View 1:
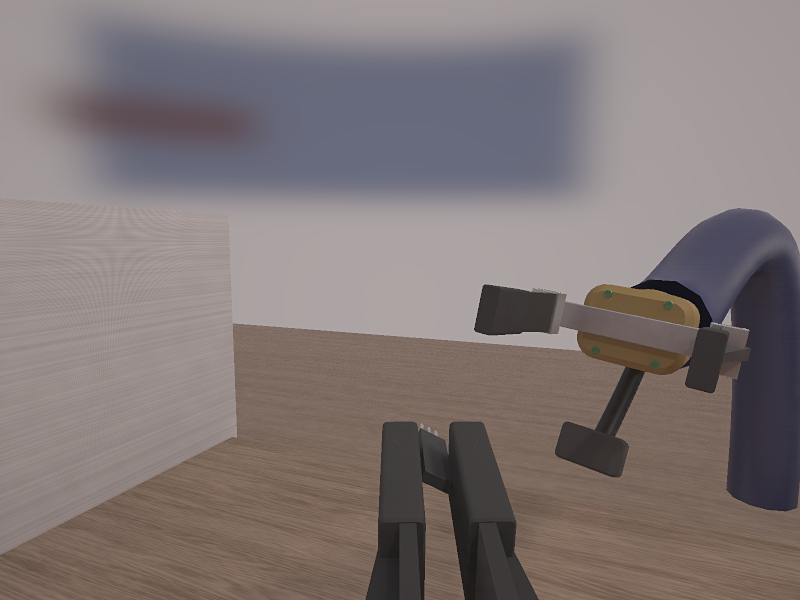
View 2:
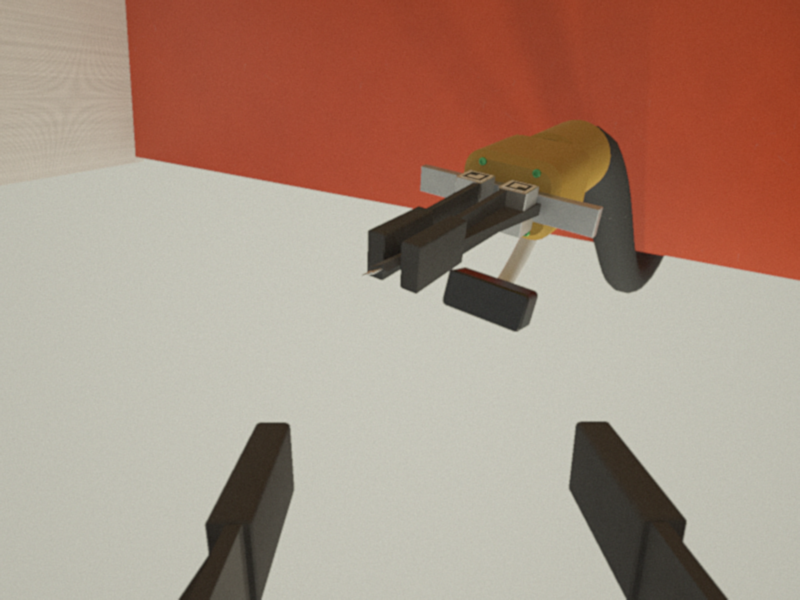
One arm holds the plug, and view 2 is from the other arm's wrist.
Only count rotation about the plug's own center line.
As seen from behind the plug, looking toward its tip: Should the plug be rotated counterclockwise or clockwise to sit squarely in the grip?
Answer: Counterclockwise
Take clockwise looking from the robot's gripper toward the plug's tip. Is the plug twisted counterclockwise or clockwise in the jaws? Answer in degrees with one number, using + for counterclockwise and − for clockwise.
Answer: -28.5
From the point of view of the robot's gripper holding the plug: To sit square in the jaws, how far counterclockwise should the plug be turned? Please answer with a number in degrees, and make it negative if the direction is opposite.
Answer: 28.5
